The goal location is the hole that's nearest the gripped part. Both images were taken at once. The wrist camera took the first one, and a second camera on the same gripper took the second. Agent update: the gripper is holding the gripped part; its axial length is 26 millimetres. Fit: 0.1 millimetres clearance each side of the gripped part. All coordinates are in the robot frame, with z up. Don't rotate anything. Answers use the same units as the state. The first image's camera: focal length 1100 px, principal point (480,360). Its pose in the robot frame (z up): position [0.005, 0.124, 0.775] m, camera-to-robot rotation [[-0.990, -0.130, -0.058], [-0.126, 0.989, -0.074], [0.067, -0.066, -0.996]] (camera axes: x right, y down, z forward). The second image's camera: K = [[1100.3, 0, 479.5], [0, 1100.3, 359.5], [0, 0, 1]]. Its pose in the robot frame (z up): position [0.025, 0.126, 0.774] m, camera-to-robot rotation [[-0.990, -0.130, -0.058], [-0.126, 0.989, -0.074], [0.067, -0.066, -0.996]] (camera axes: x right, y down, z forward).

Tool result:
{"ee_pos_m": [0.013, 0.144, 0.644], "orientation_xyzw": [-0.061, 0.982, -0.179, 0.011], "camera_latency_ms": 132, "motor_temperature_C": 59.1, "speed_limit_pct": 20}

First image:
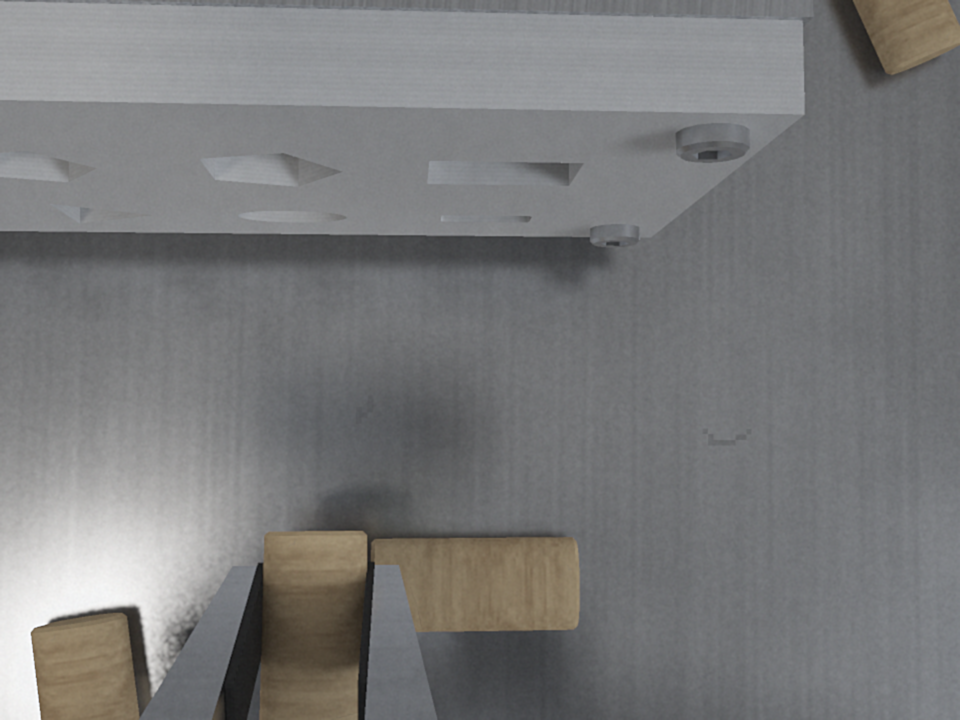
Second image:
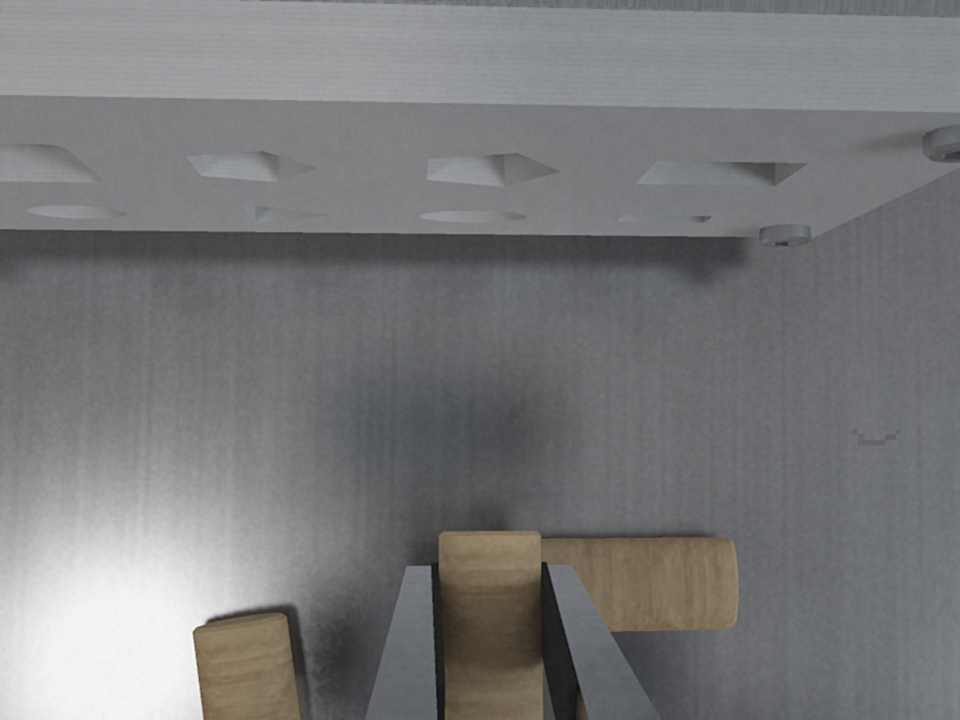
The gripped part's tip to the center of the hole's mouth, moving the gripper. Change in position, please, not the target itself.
[0.007, -0.034, 0.007]
